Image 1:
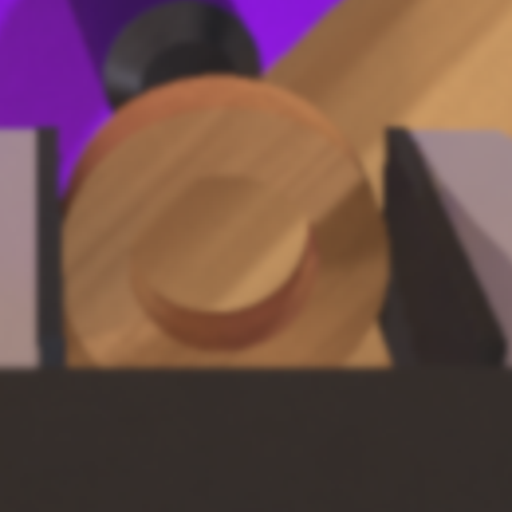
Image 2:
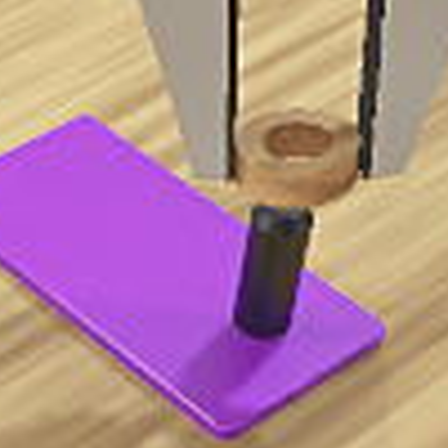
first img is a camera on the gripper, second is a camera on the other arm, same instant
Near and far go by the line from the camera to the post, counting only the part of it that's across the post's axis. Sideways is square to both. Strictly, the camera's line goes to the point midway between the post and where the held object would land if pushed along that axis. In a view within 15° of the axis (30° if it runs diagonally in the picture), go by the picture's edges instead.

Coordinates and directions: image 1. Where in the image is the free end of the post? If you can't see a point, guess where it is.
x=188, y=87

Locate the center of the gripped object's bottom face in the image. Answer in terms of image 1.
x=216, y=226

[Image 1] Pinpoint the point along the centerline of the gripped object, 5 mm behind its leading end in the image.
x=222, y=256

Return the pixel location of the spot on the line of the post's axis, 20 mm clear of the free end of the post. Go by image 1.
x=252, y=219

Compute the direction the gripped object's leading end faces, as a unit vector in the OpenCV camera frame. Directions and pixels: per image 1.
[0.00, -0.28, 0.96]

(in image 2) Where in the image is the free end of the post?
x=284, y=206

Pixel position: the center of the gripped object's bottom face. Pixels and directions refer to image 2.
x=295, y=175

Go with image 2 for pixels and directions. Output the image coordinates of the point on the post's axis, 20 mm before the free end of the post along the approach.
x=305, y=103

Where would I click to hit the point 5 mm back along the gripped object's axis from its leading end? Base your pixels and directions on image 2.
x=297, y=147

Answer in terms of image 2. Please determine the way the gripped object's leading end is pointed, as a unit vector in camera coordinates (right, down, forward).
[0.08, 0.69, 0.72]

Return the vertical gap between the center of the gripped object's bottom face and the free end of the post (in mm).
10

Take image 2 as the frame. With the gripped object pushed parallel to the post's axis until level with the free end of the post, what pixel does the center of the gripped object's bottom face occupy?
x=285, y=226

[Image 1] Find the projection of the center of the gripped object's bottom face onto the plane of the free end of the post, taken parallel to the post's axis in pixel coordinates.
x=186, y=160

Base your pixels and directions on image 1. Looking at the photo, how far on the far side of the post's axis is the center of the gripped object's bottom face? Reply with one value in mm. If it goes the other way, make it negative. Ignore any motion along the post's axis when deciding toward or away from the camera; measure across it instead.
+5

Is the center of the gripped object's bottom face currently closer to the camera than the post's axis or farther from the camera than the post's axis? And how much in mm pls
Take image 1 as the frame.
5 mm farther

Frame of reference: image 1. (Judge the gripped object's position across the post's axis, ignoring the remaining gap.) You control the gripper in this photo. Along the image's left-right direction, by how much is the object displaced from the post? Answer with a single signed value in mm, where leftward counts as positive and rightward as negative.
+2 mm

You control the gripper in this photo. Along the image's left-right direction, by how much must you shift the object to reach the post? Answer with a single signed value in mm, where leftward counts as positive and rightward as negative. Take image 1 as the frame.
-2 mm

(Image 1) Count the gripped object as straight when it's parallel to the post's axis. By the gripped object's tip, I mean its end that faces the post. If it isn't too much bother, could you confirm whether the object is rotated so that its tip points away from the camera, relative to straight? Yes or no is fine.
Yes

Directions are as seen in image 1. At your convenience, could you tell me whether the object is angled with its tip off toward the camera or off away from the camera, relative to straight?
Away

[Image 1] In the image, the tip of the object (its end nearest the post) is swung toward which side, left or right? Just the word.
right

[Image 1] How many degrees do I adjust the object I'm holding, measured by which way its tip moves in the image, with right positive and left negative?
-4°

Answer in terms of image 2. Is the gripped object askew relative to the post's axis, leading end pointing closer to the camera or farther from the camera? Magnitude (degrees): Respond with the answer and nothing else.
4° closer

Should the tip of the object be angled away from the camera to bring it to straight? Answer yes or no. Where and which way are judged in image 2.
yes

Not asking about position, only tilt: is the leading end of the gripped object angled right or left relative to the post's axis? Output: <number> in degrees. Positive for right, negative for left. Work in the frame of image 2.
+7

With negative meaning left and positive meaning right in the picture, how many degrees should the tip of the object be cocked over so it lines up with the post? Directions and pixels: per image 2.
-7°
